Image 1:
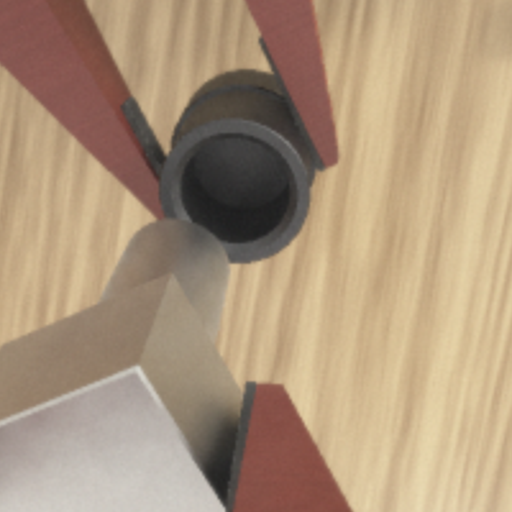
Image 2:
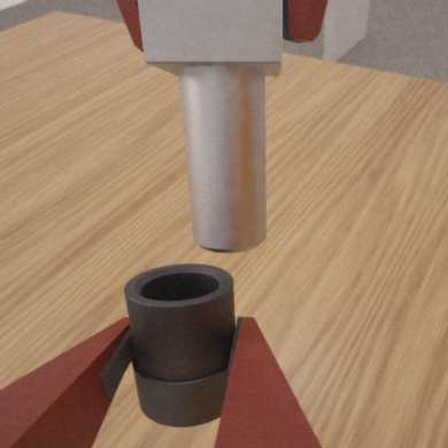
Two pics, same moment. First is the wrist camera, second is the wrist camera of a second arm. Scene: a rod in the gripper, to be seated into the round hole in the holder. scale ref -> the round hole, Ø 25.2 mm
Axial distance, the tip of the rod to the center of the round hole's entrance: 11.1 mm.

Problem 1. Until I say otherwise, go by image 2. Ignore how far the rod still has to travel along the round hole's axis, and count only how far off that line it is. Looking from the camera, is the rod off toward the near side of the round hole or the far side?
Far side
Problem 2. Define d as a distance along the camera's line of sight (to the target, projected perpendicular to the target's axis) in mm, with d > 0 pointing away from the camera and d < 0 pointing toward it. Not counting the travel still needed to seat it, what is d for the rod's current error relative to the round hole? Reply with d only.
3.1
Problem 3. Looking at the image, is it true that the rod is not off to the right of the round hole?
No
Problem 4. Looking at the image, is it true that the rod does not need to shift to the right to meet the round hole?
Yes
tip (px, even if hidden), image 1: (177, 265)
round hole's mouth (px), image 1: (234, 195)
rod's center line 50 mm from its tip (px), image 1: (135, 385)
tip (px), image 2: (230, 243)
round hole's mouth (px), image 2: (180, 281)
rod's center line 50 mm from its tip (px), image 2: (222, 69)
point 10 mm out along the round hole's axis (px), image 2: (176, 252)
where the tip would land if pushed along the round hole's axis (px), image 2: (232, 274)
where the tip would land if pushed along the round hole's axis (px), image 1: (184, 245)
